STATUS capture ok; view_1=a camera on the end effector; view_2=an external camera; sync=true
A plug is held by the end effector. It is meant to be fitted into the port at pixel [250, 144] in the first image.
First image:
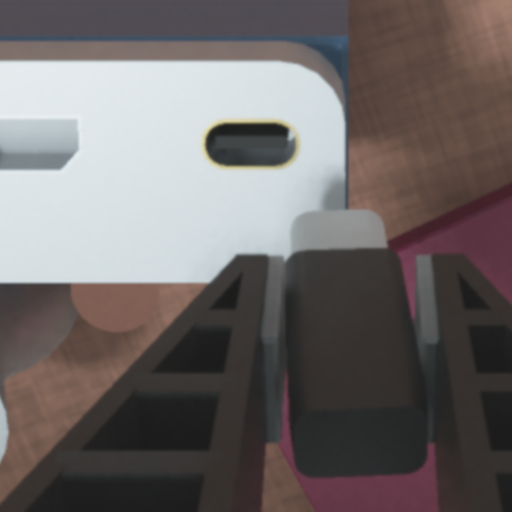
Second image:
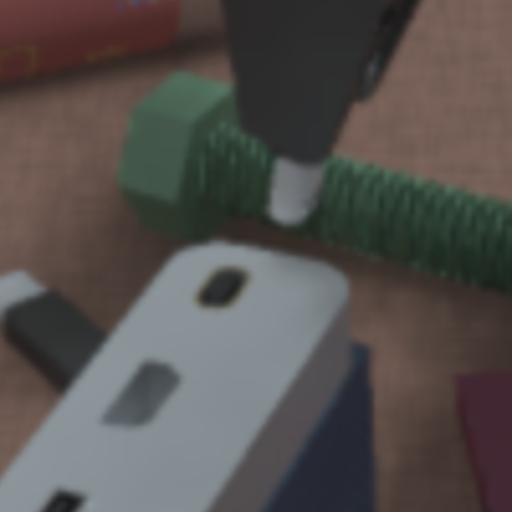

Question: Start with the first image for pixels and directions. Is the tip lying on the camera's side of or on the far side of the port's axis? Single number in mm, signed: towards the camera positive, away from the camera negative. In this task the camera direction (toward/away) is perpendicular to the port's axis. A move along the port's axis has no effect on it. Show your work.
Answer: The first image: tip at [336, 229], port at [250, 144]
The second image: tip at [293, 205], port at [223, 287]
Let g be the gap along the axis, d the offset away from the first image's camera, and s the offset to the right in the first image
s ≈ 13.5 mm
In the first image it looks 8.0 mm out along the axis: 0.3 g + 0.95 d - 0.12 s = 8.0
In the second image it looks 13.3 mm out along the axis: 0.84 g - 0.29 d + 0.45 s = 13.3
Solving: g = 10.9 mm, d = 6.7 mm
Answer: -6.7

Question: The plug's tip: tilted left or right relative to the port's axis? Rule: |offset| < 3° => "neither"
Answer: Left

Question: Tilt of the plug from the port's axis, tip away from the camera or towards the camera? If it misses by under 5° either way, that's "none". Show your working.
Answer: If it were straight, the plug would be seen about 21° from end-on
It's seen about 31° from end-on
Its back end leans 31 - 21 = 10° away from the camera, so its tip points towards the camera
Answer: Towards

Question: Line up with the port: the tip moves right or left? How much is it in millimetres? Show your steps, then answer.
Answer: Tip at [336, 229], port at [250, 144]
Gap along the axis ≈ 10.8 mm
Pushed straight in, it lands at [337, 202]
Its miss has a component of 94.5 px right
Scale that way ≈ 7.02 px/mm
Offset = 94.5 / 7.02 = 13.5 mm
Answer: 13.5 mm left

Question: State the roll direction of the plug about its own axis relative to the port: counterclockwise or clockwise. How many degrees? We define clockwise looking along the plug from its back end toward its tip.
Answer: 0°

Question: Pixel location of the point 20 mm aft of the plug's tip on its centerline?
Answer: [346, 315]

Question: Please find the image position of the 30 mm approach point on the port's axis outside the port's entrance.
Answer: [230, 217]

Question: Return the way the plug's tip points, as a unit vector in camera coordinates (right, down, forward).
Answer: [-0.07, -0.38, 0.92]

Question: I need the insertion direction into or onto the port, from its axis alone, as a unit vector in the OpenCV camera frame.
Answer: [0.00, -0.22, 0.98]

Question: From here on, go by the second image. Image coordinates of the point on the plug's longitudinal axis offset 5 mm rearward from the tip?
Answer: [298, 180]

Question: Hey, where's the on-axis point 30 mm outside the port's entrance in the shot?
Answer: [214, 132]

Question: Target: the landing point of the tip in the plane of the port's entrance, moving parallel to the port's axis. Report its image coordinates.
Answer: [296, 260]

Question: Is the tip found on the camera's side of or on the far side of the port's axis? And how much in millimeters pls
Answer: 7.9 mm to the far side

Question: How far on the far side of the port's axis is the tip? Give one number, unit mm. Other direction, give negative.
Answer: 7.9
